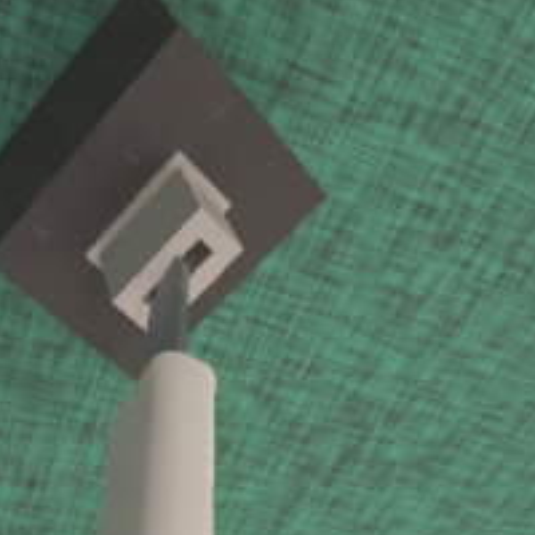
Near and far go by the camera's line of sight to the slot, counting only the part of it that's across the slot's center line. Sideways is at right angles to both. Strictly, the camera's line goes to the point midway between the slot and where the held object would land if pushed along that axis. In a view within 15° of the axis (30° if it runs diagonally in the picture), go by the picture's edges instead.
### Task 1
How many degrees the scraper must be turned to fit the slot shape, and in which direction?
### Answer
18° clockwise
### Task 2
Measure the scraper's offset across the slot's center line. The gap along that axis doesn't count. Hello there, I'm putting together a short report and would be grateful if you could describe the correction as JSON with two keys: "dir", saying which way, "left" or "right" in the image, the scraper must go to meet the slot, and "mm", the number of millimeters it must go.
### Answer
{"dir": "right", "mm": 0.8}
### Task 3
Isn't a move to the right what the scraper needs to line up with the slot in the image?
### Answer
Yes
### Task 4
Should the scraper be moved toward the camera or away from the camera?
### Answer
away from the camera
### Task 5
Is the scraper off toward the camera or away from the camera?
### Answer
toward the camera
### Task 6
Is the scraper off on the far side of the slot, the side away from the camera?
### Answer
No
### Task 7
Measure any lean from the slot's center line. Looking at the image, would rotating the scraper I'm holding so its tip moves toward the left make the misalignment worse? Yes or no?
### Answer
No
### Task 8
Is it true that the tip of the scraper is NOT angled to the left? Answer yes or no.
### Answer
yes
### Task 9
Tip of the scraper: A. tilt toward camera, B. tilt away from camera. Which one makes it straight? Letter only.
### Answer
B
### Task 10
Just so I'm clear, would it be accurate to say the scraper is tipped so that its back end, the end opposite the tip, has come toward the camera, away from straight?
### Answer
No
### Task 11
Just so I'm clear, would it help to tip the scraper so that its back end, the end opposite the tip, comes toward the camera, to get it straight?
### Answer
Yes
